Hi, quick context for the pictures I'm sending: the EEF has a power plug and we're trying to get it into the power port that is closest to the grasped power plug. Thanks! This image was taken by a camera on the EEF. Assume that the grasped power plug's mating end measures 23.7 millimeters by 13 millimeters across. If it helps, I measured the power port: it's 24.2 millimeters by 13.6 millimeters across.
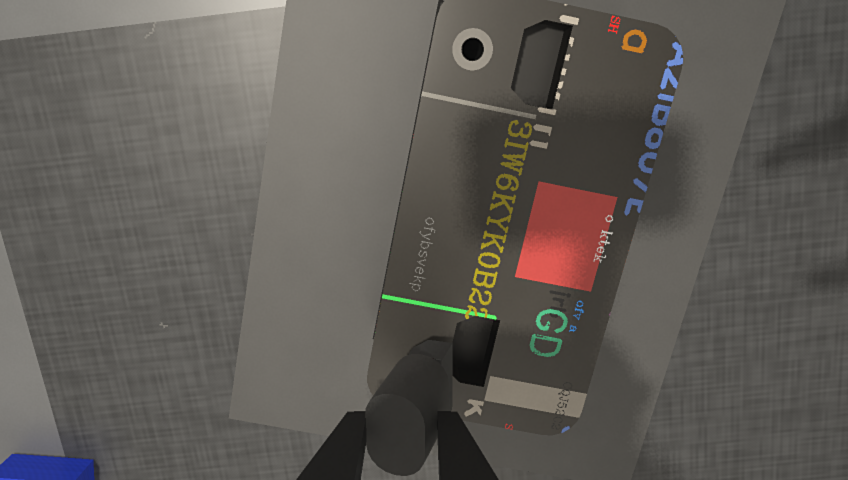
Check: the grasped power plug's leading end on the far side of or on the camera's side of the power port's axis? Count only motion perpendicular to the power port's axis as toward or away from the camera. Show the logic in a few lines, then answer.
Leading end at [433, 373], power port at [471, 350]
Gap along the axis ≈ 5.4 mm
Pushed straight in, it lands at [432, 365]
Its miss has a component of 11.5 px away from the camera
Scale that way ≈ 2.8 px/mm
Offset = 11.5 / 2.8 = 4.1 mm
Answer: Far side

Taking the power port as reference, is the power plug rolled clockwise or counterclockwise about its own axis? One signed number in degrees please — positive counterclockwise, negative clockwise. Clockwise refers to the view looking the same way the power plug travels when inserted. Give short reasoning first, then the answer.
Across its leading end, its midline runs from [413, 370] to [452, 376]
Matched to the power port, that would run from [414, 366] to [452, 379]
So it's rolled about 11° counterclockwise
Answer: 11

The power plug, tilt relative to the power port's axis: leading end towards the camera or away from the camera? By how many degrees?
Towards, 2 degrees

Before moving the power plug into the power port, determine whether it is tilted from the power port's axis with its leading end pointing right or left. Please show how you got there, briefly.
Leading end at [433, 373]
30 mm back along its center line: [400, 425]
If it were straight, that would be at [434, 422]
The difference has a component of 34.2 px left
At about 3.61 px/mm, that's 34.2 / 3.61 = 9.5 mm
Its tail end leans asin(9.5 / 30) = 18° that way, so its leading end points right
Answer: Right
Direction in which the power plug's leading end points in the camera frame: [0.31, -0.30, 0.90]
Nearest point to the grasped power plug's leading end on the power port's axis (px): [473, 357]
